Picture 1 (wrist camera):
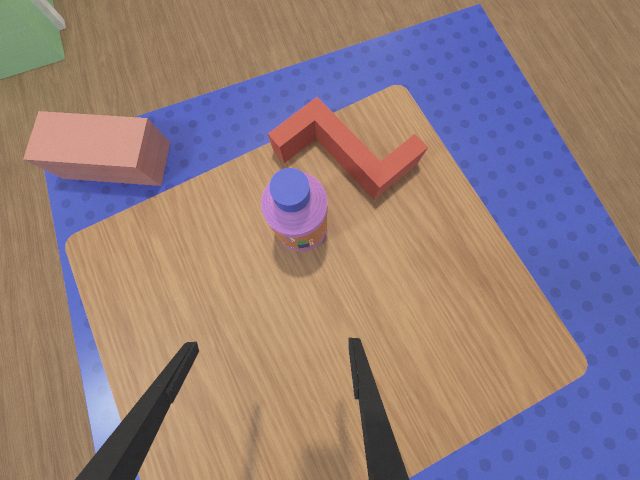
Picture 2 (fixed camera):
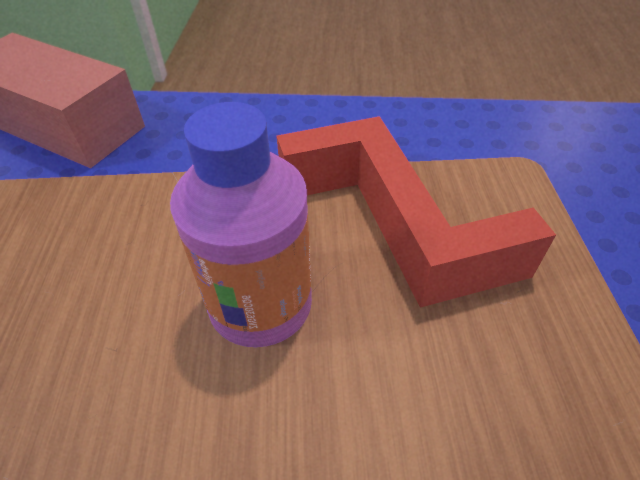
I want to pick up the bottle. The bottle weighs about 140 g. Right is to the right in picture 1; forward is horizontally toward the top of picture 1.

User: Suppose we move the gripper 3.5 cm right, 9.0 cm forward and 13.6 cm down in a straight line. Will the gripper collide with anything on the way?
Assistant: Yes
